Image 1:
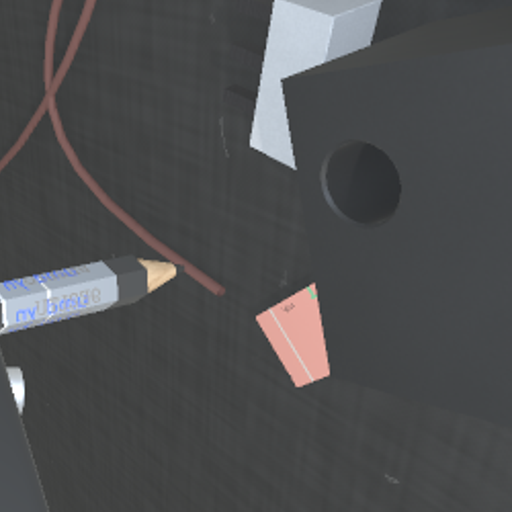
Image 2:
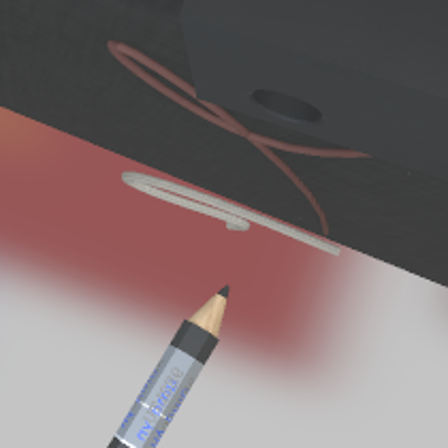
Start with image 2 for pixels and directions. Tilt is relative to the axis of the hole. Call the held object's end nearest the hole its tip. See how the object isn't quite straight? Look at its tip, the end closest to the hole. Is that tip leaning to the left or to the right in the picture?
Right
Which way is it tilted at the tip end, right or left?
right
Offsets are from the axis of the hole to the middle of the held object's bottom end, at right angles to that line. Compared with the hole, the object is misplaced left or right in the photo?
Right
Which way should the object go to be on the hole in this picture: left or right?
left
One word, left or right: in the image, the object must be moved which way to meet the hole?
left
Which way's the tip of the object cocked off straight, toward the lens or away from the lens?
Away
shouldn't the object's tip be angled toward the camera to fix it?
yes
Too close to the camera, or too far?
Too close.
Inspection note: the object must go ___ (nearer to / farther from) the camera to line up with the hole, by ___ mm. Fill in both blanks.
Farther from, 0.8 mm
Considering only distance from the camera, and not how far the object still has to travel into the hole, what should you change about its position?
Move it farther from the camera
